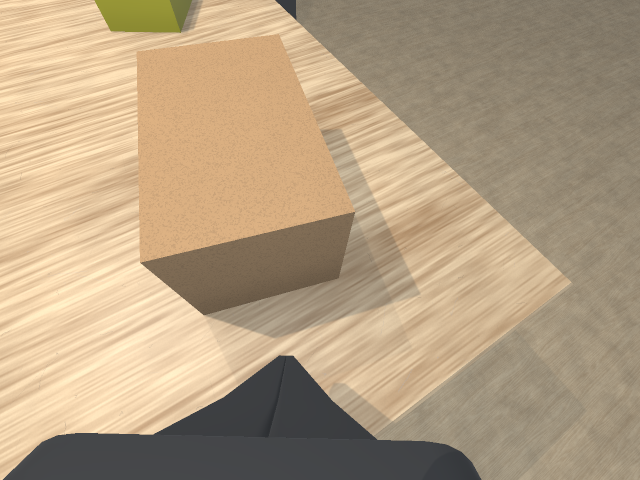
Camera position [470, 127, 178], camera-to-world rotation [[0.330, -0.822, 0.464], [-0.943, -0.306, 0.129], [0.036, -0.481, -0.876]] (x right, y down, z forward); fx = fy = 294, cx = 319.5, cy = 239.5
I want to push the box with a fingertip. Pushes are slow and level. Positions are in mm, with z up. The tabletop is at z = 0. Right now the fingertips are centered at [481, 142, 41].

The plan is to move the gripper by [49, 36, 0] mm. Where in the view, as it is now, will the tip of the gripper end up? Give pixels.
[258, 241]

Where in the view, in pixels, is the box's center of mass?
[242, 170]

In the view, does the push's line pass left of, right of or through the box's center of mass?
Through it

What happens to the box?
It slides along with almost no turn.
